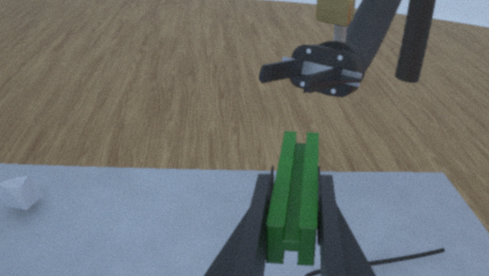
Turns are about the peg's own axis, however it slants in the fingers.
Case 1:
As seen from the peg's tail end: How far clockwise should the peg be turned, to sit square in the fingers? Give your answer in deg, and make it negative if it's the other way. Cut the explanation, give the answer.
-2
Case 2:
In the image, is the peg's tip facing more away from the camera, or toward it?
away
